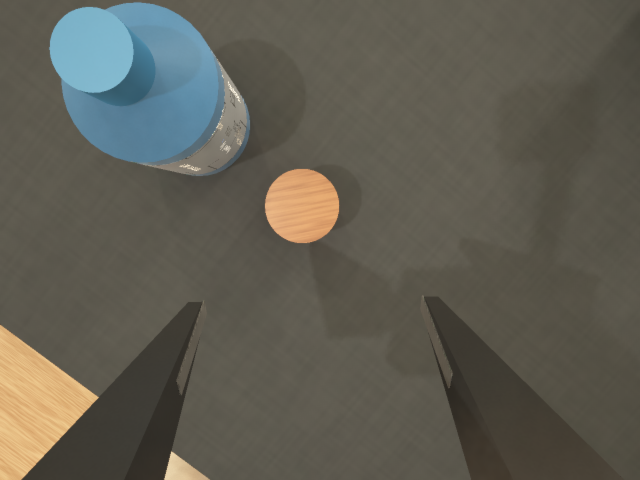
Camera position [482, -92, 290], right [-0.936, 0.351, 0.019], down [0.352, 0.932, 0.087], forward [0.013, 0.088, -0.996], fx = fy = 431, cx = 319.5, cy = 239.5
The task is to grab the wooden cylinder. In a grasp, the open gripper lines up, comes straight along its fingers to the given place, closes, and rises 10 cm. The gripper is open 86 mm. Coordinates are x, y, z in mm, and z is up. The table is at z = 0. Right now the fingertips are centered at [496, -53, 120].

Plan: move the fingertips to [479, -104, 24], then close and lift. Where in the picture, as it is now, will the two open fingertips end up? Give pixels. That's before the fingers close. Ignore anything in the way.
[239, 182] and [379, 179]

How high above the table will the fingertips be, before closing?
24 mm

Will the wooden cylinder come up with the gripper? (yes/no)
yes
